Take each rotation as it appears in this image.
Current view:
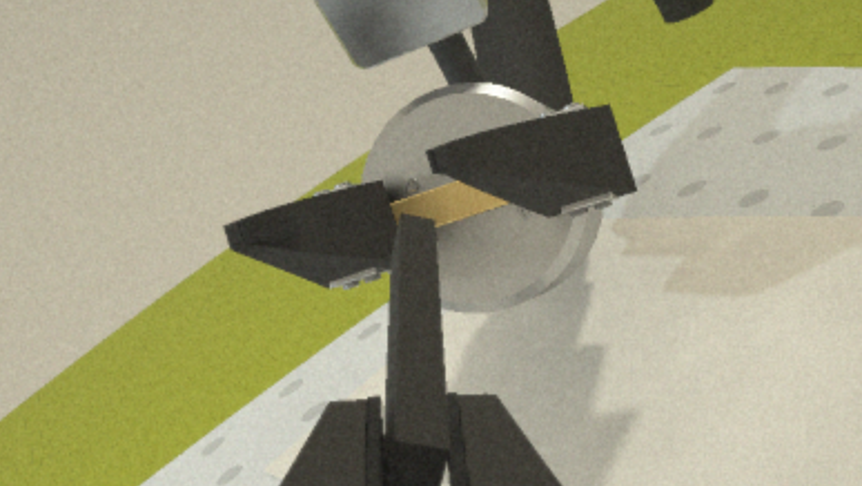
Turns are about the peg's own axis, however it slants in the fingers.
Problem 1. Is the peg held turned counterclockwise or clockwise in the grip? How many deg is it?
Clockwise, 14°
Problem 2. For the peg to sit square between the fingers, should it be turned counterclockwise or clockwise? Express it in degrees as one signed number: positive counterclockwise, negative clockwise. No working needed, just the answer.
14
